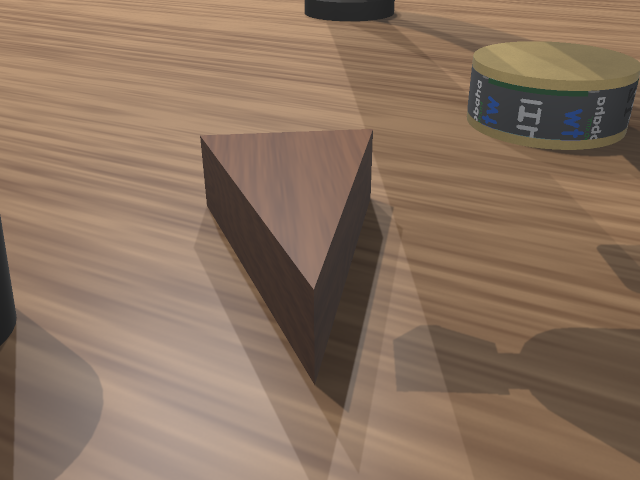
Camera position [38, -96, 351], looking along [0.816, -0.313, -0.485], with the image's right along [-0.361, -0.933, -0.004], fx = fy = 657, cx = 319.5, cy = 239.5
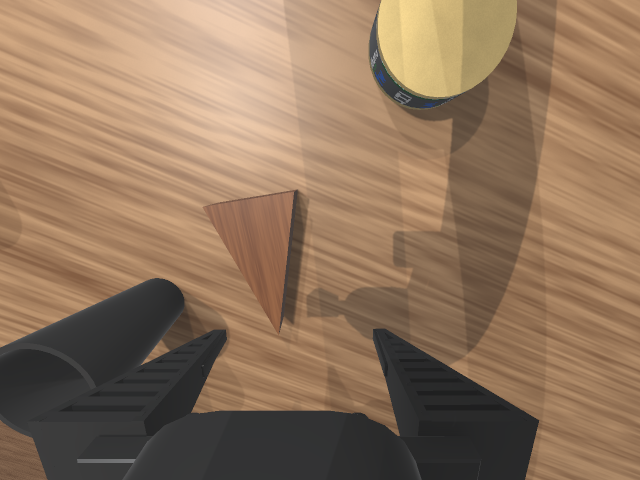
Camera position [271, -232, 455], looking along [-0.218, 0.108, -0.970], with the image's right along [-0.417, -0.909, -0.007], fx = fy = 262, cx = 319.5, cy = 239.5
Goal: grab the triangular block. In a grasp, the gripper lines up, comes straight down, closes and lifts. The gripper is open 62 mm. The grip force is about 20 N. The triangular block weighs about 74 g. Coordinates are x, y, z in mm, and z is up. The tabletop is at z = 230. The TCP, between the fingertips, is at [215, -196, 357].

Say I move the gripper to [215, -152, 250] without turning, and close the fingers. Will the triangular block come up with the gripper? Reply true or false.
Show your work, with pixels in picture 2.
Open fingertips: [226, 276] and [300, 276]
Their height above the table: 20 mm
Way in: clear.
The fingers overlap it by 11 mm from their tips.
Width at the pads: 30 mm
Once gripped, the pads press on it about 15° from head-on.
Weight: about 74 g
Center of mass: [263, 243], 28 mm horizontally from the middle of where it's gripped
The pads can hold that.
Answer: true

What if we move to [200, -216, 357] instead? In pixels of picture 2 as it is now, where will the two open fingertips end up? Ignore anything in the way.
[285, 345] and [431, 344]

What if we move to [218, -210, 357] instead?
[253, 316] and [403, 315]

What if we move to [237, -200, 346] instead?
[220, 275] and [358, 274]
